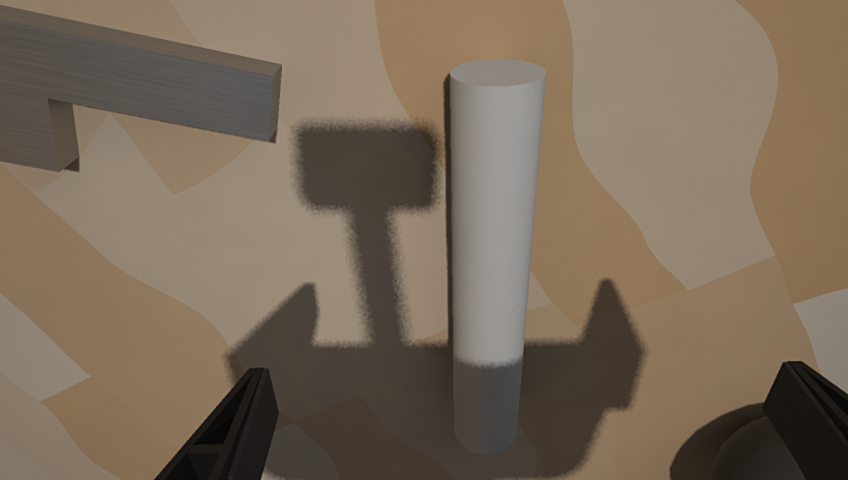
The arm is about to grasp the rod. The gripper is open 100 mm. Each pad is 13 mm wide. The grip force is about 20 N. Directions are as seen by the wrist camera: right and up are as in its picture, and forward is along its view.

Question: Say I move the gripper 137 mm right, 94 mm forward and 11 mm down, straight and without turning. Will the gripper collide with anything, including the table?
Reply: No.
